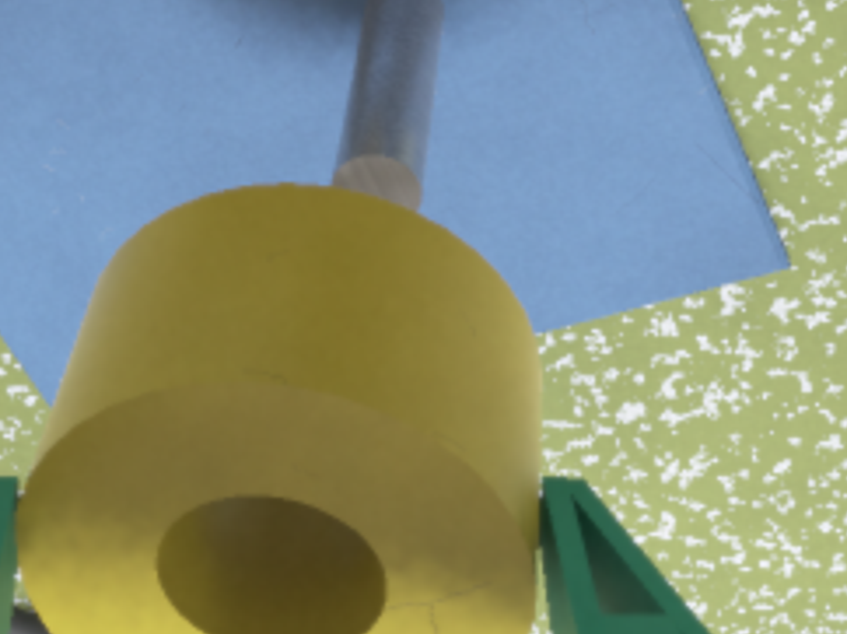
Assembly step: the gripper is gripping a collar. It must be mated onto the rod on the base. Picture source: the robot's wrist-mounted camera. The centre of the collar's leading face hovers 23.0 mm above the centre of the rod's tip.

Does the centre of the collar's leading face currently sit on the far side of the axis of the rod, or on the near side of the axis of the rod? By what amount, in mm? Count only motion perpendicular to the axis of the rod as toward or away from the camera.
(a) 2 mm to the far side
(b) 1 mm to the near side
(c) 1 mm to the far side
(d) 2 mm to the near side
c
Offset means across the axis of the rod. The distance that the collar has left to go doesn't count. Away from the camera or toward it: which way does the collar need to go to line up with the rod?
toward
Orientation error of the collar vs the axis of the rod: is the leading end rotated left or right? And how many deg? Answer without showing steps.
0°
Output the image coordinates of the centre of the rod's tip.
(376, 193)
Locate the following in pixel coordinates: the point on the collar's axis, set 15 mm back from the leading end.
(284, 506)
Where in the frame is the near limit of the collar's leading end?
(339, 185)
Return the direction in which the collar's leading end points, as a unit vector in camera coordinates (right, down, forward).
[0.14, -0.52, 0.84]
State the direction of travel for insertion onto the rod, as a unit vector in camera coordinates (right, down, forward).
[0.14, -0.52, 0.84]
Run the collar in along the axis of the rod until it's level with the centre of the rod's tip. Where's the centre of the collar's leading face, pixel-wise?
(341, 192)
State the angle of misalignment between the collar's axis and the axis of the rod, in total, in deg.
0
